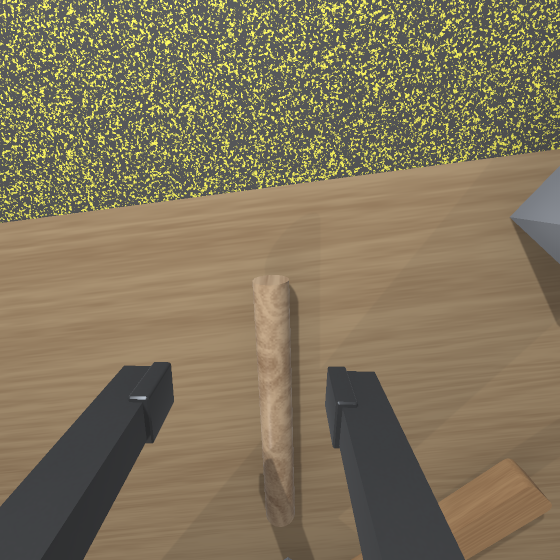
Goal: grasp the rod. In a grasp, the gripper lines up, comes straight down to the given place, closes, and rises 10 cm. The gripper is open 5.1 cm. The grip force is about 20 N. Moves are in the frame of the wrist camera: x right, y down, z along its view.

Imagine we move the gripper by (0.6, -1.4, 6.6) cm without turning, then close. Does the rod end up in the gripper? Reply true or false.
false
